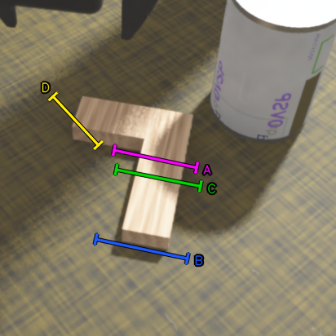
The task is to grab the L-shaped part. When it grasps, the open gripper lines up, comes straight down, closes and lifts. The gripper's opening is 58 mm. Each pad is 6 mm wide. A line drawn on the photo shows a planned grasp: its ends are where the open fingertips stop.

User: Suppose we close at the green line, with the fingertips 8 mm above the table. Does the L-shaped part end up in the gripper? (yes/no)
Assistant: yes
